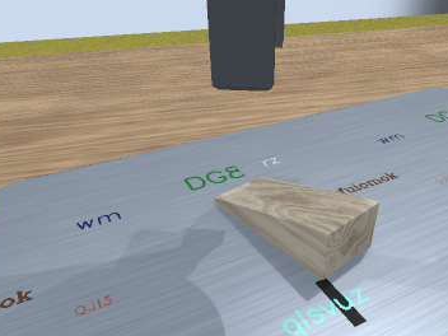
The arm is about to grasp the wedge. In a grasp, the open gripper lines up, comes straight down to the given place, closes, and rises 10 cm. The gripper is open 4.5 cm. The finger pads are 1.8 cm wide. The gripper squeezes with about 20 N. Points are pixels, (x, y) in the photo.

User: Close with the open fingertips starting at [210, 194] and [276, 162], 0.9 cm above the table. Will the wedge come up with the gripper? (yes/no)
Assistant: no
